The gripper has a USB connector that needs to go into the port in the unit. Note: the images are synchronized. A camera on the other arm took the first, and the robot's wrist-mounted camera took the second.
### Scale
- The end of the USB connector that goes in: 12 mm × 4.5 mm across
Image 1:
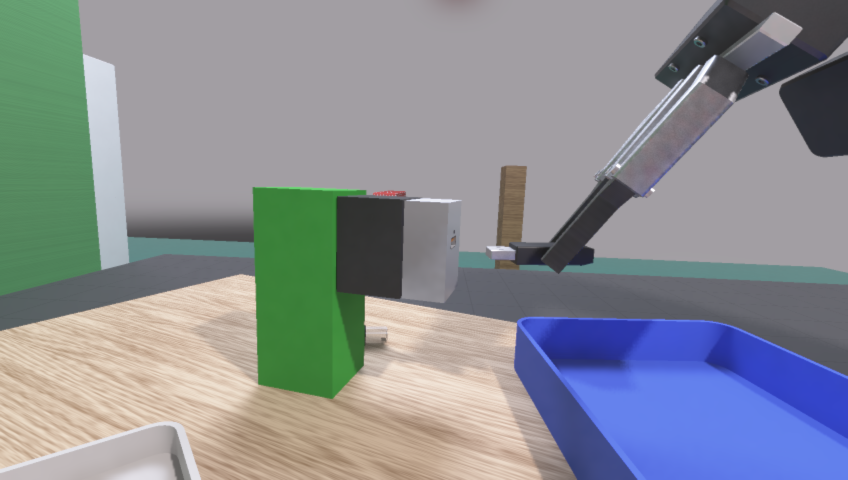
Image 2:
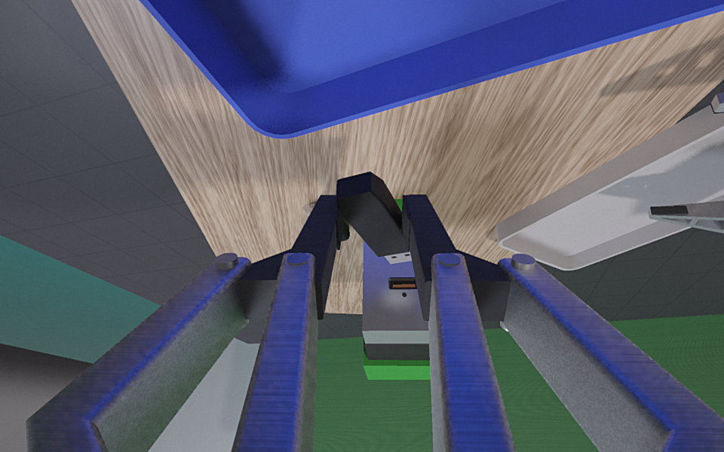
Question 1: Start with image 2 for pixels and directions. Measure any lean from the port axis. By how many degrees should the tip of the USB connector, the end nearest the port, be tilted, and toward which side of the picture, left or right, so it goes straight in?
18.3° to the left
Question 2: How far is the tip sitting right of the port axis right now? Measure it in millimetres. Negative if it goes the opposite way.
-0.4
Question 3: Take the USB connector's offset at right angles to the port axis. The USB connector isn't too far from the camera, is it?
Yes, it is.
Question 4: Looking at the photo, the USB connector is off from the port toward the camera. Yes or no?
No
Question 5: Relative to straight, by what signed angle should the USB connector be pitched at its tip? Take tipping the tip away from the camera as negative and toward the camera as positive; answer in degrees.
+2.8°
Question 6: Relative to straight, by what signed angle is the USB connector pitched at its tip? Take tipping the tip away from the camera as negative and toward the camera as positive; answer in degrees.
-2.8°
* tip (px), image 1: (488, 252)
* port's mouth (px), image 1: (453, 242)
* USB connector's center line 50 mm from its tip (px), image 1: (586, 254)
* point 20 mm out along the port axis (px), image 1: (493, 245)
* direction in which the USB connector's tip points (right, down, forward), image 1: [-1.00, -0.02, -0.06]
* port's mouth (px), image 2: (403, 283)
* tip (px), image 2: (404, 256)
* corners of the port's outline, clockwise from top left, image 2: (389, 278), (418, 277), (418, 288), (389, 288)
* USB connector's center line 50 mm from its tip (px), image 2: (354, 187)
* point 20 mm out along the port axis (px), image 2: (405, 263)
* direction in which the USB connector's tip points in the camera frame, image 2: [0.38, 0.47, 0.79]
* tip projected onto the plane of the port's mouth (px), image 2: (403, 274)
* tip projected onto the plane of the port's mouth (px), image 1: (453, 249)
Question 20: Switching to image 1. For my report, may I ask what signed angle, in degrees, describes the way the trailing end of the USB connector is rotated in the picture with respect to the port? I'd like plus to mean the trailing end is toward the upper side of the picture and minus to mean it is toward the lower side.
+3.6°
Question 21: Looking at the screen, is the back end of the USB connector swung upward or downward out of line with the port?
upward
